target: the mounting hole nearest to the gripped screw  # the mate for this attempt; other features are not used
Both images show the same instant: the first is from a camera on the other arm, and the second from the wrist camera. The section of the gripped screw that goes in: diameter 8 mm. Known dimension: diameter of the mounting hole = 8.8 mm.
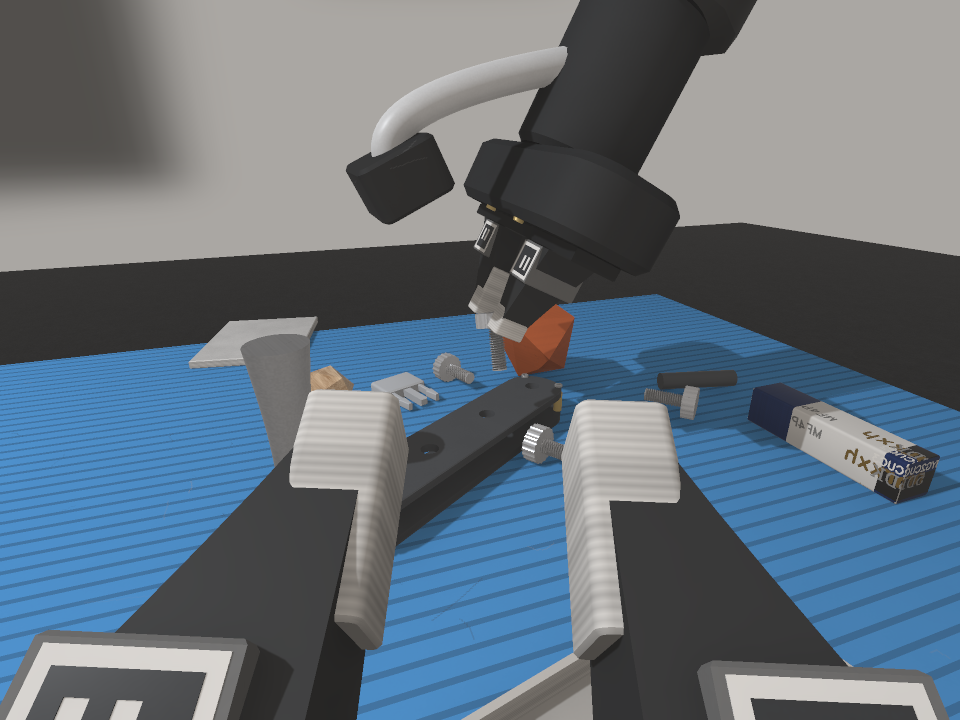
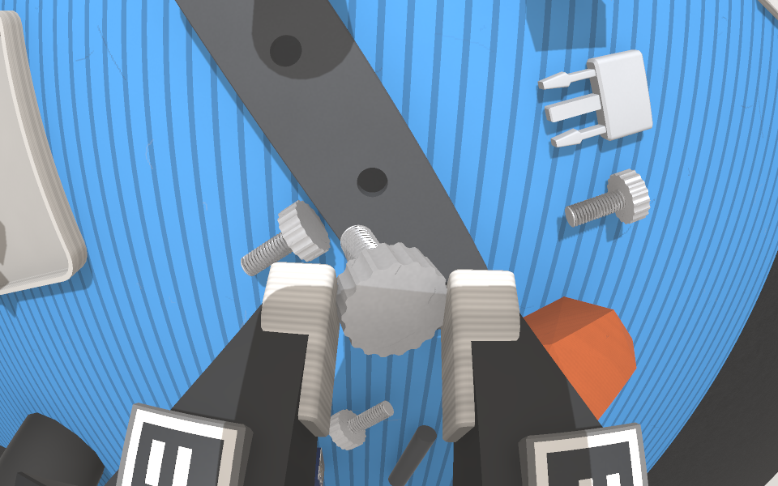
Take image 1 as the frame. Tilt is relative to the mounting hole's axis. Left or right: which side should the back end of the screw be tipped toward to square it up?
Right

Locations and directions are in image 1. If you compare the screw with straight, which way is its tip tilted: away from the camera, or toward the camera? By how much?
Toward the camera, 15 degrees

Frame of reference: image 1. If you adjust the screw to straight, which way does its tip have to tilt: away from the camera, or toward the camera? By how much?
Away from the camera, 15 degrees

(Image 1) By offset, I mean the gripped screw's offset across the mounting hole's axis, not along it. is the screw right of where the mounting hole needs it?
yes

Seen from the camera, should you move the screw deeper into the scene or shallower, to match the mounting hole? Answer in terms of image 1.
Deeper

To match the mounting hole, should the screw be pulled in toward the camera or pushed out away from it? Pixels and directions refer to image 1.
Pushed out

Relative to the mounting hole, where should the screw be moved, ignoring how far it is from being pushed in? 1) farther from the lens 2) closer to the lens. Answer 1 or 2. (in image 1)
1
